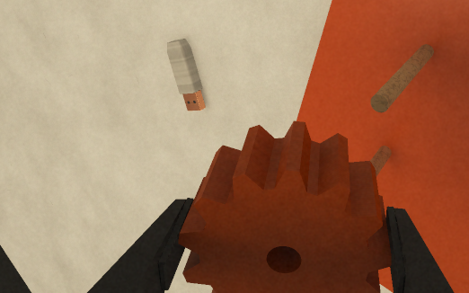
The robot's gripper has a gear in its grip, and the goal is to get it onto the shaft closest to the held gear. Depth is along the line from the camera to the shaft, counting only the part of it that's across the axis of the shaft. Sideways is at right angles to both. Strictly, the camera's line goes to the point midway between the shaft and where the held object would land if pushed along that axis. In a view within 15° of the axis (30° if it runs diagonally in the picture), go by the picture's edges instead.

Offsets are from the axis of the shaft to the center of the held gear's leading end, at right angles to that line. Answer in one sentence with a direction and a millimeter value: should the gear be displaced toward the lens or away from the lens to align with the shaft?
It should be displaced 4.0 mm toward the lens.
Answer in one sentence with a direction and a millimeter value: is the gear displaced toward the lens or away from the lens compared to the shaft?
It is displaced 4.0 mm away from the lens.
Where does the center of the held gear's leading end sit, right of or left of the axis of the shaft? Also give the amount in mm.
0.2 mm left
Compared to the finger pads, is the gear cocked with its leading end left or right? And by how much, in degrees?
0.0°
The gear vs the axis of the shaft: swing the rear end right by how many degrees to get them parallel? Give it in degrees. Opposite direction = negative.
-23.1
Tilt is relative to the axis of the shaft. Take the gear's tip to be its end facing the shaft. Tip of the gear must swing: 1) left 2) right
2
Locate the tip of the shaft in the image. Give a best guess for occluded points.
(379, 103)
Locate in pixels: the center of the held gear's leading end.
(291, 199)
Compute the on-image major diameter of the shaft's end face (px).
20
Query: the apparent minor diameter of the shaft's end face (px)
16
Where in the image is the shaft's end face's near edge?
(384, 97)
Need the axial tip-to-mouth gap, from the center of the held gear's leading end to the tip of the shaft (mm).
51.7
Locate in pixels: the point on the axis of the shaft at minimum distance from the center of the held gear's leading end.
(300, 191)
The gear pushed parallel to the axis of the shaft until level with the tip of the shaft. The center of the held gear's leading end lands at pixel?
(372, 110)
